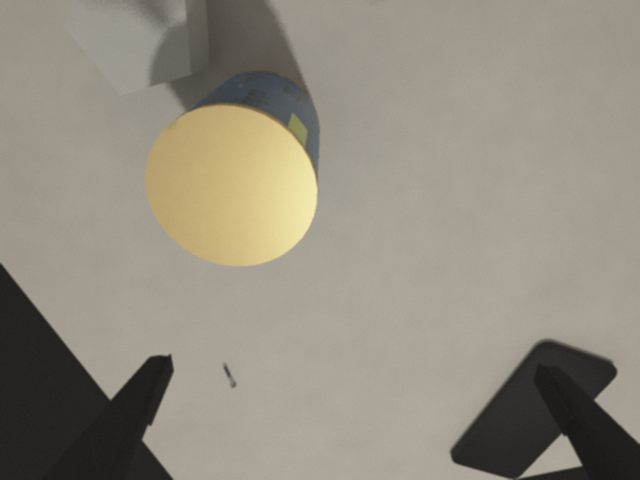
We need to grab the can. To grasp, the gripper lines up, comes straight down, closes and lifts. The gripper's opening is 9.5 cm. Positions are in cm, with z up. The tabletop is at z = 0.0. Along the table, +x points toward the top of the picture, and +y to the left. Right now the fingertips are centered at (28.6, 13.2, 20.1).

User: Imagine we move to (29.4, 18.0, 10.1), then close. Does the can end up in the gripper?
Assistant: Yes

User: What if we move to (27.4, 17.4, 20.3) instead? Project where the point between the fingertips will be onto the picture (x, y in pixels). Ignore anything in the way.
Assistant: (198, 402)

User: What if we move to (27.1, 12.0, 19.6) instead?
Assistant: (394, 394)
